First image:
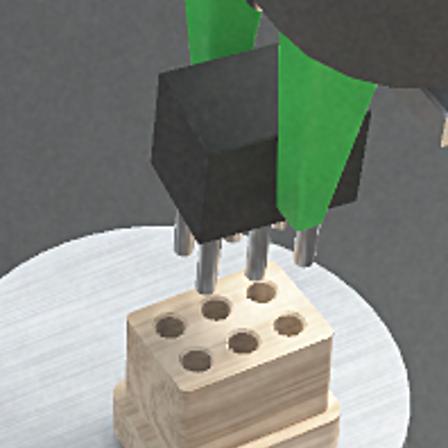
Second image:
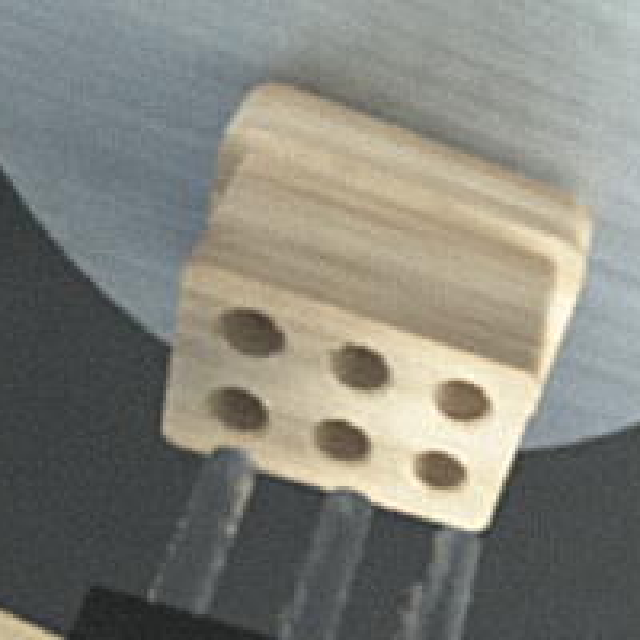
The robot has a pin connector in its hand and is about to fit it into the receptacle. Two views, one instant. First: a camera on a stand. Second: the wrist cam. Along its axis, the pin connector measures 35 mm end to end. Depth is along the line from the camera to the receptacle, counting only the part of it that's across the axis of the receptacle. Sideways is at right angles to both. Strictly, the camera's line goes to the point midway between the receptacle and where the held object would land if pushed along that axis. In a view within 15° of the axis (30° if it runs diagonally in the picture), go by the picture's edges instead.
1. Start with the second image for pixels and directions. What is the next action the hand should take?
Swing the pin connector's rear end 6 degrees toward the camera, pivoting on its leading end. Twist it 6 degrees counterclockwise, as seen from its rear end. Move the pin connector 2.0 mm left. Then guide it straight in.

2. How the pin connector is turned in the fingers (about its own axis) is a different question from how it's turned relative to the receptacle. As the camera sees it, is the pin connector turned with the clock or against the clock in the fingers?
with

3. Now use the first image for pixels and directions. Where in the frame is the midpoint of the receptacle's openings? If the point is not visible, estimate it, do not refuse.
(229, 324)

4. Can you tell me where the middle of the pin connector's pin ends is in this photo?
(243, 254)

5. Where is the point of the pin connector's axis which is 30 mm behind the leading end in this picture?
(261, 114)

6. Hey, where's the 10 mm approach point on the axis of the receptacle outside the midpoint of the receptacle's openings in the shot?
(231, 277)

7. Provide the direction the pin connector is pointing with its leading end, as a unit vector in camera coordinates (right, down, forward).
[-0.01, 0.73, 0.68]

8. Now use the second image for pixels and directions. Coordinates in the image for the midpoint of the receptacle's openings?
(348, 409)

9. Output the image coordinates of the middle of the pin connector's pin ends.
(335, 533)

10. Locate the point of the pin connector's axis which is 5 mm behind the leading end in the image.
(319, 586)

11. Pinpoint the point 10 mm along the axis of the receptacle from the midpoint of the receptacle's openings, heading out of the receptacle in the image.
(319, 492)

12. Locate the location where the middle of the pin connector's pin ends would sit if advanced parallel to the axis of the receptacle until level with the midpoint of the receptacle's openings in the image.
(373, 416)

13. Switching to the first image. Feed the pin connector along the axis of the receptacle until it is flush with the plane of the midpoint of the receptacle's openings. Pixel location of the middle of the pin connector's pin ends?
(240, 319)

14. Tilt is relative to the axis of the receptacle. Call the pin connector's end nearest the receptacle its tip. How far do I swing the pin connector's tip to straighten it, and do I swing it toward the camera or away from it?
5°, toward the camera
